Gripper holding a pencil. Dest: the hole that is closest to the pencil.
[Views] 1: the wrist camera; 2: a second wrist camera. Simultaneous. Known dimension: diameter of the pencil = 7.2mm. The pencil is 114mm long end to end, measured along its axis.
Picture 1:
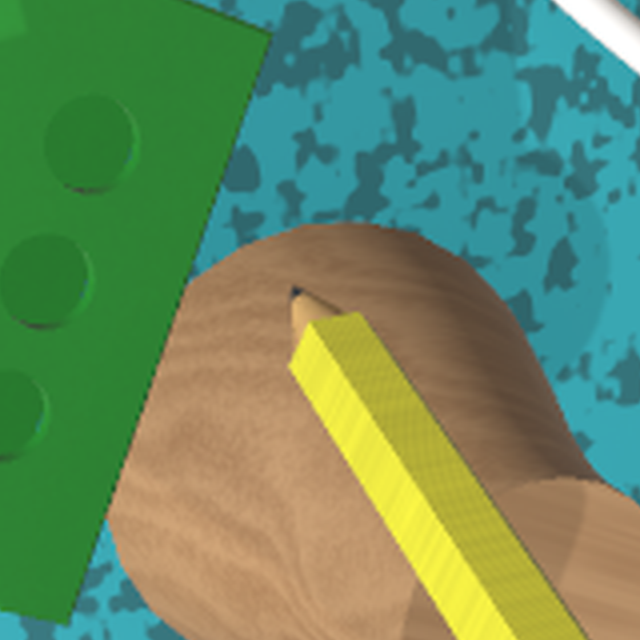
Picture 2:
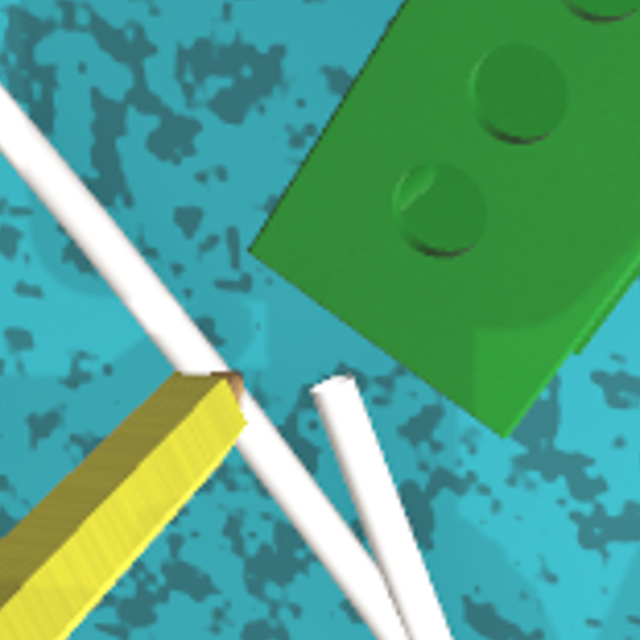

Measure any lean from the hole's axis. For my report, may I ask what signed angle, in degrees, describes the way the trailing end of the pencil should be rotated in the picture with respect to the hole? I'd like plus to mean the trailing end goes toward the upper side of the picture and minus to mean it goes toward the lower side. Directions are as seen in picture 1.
+7°
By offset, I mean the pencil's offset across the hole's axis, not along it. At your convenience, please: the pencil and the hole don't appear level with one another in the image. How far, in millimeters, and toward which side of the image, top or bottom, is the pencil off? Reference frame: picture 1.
Toward the bottom, 0.9 mm
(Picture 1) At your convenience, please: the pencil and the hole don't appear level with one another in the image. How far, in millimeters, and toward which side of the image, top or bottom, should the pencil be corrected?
Toward the top, 0.9 mm
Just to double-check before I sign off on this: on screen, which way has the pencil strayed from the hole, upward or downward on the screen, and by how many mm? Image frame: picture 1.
Downward, 0.9 mm
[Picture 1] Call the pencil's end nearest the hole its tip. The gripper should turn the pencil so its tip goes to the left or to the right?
So the tip goes to the left.
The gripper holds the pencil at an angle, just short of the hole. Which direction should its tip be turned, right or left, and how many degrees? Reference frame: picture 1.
Left, 8 degrees
